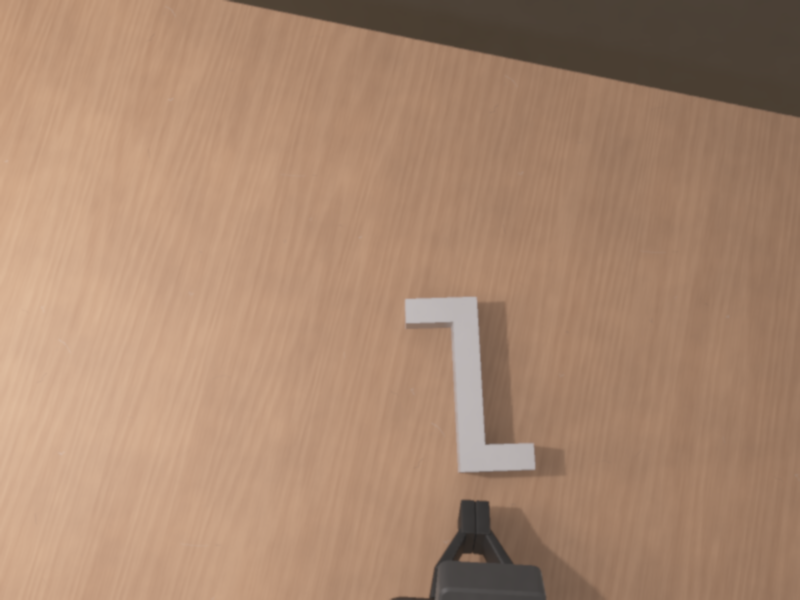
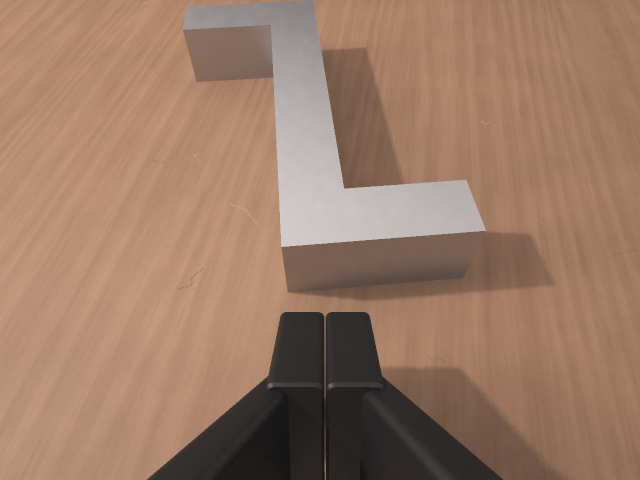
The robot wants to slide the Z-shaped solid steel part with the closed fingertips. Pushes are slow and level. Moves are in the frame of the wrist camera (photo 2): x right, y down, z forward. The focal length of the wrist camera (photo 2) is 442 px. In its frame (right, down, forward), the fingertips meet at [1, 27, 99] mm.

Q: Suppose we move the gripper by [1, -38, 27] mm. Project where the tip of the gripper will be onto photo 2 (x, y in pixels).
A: [329, 204]

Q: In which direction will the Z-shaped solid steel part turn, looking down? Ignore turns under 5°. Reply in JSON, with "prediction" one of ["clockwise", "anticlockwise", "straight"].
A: {"prediction": "straight"}
